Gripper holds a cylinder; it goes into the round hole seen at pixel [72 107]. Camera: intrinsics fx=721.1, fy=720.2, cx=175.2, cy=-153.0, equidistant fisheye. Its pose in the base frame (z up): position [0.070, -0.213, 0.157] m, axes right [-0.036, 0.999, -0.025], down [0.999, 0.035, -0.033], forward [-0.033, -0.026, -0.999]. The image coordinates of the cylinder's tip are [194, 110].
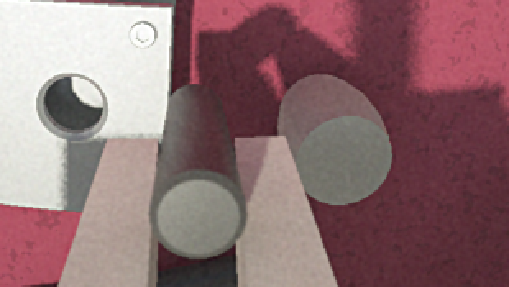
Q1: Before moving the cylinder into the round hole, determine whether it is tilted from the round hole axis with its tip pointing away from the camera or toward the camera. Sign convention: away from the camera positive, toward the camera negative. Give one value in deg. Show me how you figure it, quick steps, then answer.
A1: If it were straight, the cylinder would be seen about 19° from end-on
It's seen about 11° from end-on
Its tail end leans 19 - 11 = 8° toward the camera, so its tip points away from the camera
Final answer: +8
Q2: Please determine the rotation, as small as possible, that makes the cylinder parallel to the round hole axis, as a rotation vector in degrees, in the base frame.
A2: [0, 8, 0]
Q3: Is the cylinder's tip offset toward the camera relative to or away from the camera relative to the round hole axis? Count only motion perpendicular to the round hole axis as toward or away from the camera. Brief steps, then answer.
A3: Tip at [194, 110], round hole at [72, 107]
Gap along the axis ≈ 9.0 mm
Pushed straight in, it lands at [194, 95]
Its miss has a component of 42.8 px toward the camera
Scale that way ≈ 4.78 px/mm
Offset = 42.8 / 4.78 = 9.0 mm
Final answer: Toward
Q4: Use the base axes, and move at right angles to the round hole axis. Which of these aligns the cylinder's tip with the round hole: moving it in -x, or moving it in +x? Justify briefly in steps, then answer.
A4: Move right ≈ -22.4 mm, along [0.22, 0.98, 0.00]
Move away from the camera ≈ 9.0 mm, along [0.98, -0.22, 0.00]
x: -22.4 × 0.22 + 9.0 × 0.98 = 3.9 mm
Final answer: +x
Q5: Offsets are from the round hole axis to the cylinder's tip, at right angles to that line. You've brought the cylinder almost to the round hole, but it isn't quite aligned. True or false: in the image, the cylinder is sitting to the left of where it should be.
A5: False
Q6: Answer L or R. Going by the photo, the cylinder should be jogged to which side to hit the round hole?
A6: L
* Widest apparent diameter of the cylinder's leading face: 46 px
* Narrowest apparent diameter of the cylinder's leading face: 44 px
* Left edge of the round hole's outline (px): [42, 98]
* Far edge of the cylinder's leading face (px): [188, 131]
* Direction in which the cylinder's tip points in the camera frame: [0.02, 0.17, 0.99]
